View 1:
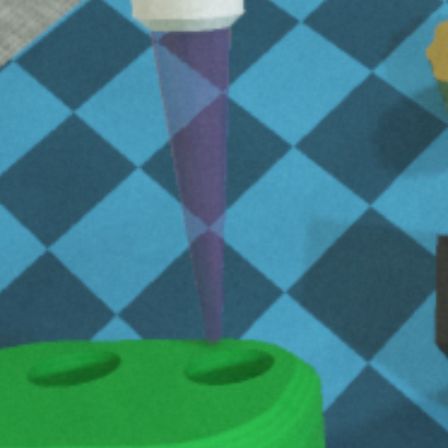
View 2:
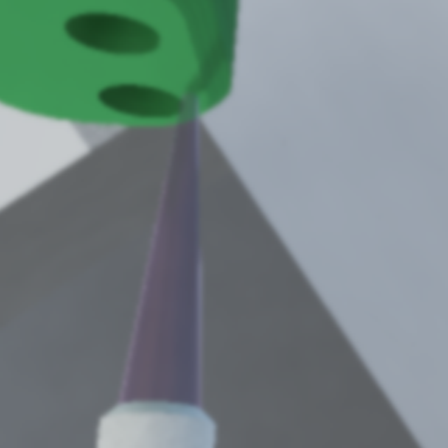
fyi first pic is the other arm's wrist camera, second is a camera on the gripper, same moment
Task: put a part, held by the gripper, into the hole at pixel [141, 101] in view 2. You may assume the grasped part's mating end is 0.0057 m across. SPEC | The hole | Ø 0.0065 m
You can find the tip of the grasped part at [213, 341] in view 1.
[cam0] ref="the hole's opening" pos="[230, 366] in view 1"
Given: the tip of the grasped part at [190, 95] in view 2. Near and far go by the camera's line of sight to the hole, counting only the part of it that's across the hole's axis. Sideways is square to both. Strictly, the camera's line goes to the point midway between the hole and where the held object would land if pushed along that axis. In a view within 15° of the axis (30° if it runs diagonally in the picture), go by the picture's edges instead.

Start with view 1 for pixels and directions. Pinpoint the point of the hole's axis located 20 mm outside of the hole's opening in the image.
[211, 106]
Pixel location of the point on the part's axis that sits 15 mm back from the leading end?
[200, 156]
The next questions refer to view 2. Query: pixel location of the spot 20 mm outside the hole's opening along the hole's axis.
[115, 345]
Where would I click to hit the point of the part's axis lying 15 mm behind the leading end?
[172, 279]
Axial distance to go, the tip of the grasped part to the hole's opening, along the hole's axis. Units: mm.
0 mm
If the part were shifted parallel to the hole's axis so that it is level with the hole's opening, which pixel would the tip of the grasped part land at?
[190, 92]
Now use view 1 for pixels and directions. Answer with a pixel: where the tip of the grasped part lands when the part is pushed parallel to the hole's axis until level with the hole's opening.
[214, 345]
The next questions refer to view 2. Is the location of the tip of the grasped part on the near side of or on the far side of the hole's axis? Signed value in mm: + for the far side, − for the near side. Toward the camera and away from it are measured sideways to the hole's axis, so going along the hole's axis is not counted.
-3
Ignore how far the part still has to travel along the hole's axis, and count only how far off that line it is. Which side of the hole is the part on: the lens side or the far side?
the lens side
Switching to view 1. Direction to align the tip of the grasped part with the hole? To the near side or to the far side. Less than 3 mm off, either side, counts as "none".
Near side
